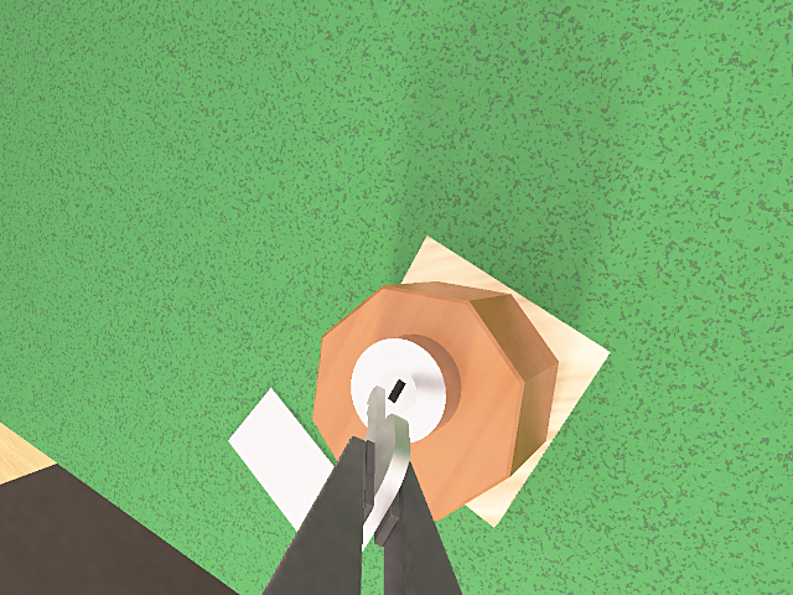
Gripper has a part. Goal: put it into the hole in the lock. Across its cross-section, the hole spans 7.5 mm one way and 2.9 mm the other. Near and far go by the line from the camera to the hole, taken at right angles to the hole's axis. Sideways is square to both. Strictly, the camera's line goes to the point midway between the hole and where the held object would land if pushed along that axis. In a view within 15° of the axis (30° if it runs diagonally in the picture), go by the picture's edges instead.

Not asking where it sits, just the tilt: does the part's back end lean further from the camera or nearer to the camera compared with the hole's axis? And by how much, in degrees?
21° nearer

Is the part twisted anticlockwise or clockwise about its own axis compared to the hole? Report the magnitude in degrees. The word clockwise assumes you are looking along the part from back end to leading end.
0°

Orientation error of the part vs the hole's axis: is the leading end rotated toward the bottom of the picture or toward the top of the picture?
Up
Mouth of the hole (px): (396, 391)
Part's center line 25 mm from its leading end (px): (374, 434)
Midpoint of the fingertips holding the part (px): (375, 458)
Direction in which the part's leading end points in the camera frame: [-0.02, -0.27, 0.96]
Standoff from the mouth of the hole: 10.5 mm
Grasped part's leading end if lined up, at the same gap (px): (380, 397)
